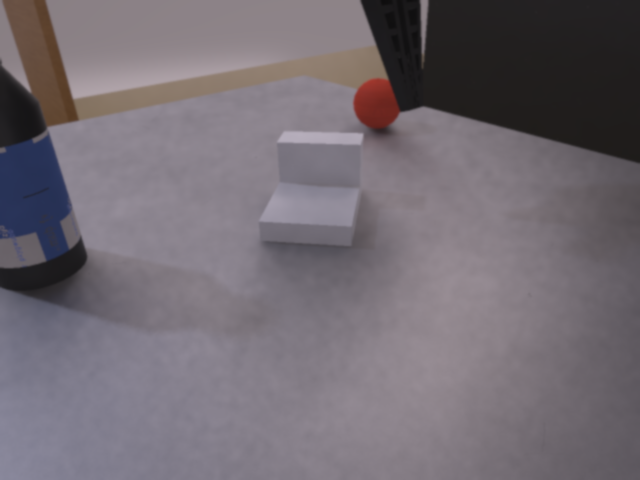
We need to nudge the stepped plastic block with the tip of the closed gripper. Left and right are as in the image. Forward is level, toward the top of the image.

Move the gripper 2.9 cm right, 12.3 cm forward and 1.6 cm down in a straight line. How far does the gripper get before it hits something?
All the way
